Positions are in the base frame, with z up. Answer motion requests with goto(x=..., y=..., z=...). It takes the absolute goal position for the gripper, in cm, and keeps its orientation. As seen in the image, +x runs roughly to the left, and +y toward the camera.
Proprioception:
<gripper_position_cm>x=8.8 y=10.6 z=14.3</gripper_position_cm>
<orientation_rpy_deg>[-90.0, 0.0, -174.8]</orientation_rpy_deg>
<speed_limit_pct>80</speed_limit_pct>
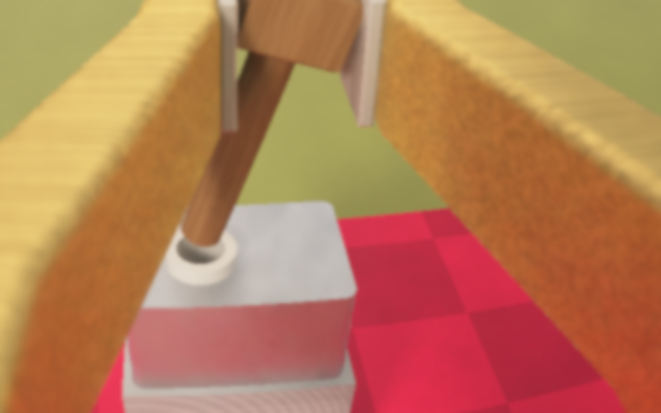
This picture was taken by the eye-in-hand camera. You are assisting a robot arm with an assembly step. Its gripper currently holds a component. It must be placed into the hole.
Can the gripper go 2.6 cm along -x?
goto(x=6.2, y=10.6, z=14.3)
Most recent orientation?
[-90.0, 0.0, -174.8]
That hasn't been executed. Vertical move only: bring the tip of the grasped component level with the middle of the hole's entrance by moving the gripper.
goto(x=8.8, y=10.6, z=13.4)
